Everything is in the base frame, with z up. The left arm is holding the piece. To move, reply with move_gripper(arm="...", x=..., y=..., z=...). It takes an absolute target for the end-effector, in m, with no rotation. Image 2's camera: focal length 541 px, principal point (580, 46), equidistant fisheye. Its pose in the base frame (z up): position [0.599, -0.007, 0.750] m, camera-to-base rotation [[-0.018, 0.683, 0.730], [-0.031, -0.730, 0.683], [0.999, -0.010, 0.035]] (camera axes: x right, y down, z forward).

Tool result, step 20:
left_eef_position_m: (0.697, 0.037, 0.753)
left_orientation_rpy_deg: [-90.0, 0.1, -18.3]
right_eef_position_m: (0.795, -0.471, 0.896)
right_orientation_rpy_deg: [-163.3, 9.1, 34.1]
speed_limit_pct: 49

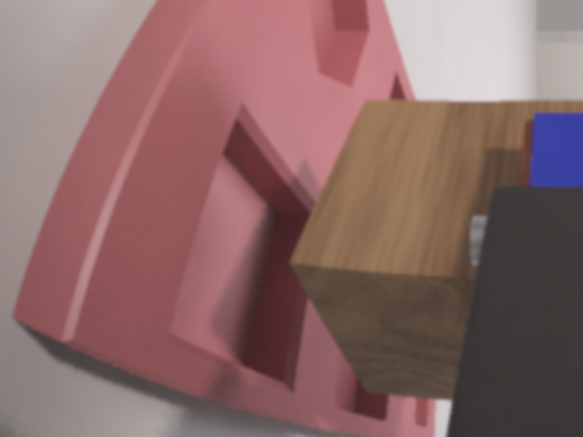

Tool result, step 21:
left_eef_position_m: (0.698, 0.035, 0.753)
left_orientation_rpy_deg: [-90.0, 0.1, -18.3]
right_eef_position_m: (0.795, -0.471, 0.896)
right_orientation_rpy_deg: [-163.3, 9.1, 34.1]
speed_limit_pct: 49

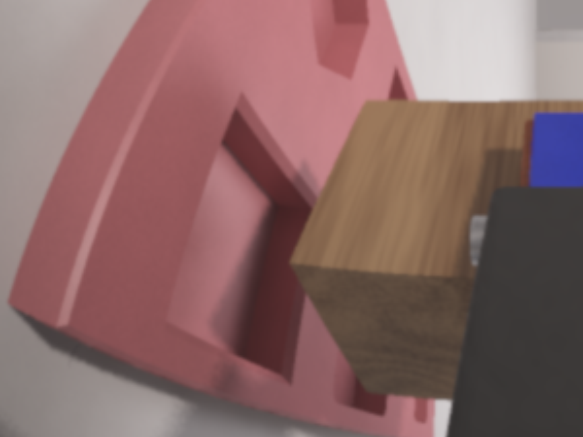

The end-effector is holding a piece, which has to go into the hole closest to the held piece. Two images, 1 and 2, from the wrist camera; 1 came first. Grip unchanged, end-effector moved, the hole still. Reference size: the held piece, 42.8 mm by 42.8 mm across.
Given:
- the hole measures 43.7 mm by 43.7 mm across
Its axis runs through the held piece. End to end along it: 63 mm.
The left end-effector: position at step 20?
(0.697, 0.037, 0.753)
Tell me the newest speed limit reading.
49%
